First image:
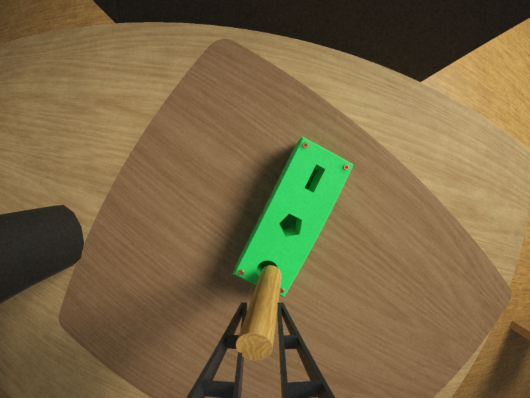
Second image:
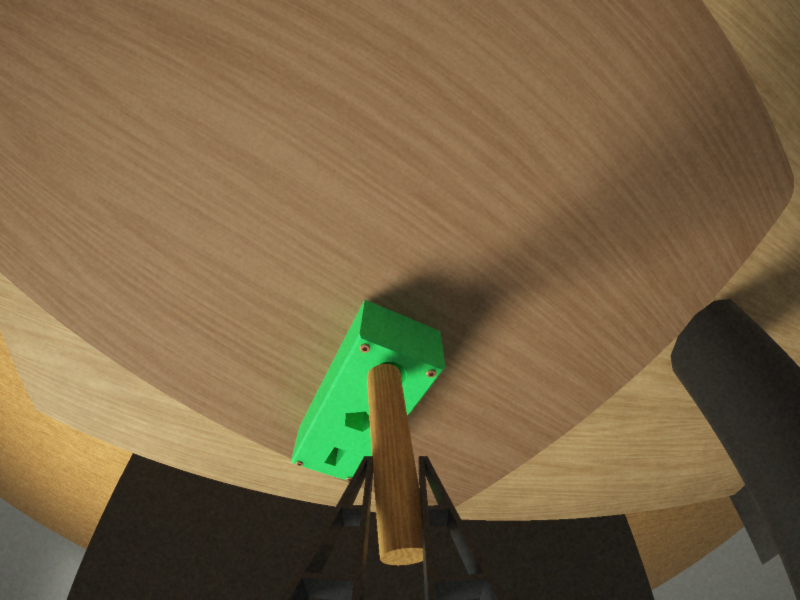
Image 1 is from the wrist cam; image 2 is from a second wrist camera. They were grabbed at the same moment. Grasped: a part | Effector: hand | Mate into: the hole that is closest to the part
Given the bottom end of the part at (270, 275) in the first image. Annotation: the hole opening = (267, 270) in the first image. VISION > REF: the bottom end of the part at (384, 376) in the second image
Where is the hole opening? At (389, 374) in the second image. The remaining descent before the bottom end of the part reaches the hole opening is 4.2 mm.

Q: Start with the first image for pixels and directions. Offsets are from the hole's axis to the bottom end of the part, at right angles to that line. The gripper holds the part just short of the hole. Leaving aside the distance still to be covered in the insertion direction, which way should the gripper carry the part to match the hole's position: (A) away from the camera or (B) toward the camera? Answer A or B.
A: B
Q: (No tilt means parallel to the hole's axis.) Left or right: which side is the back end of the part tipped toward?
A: Left
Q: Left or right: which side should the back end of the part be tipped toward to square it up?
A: Right
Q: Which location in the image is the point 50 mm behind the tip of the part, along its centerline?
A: (264, 303)
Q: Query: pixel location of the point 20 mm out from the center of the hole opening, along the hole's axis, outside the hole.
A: (267, 279)
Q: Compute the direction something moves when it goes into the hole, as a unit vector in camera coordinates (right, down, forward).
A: [0.00, -0.07, 1.00]
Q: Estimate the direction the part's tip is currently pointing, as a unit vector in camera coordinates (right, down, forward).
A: [0.10, -0.08, 0.99]
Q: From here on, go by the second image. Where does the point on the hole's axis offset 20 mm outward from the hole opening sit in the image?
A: (389, 402)
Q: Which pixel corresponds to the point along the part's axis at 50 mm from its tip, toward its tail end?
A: (392, 455)
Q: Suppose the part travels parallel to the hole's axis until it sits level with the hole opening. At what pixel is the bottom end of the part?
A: (384, 371)
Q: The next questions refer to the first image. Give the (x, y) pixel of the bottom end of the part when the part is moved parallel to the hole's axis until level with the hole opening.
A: (270, 273)
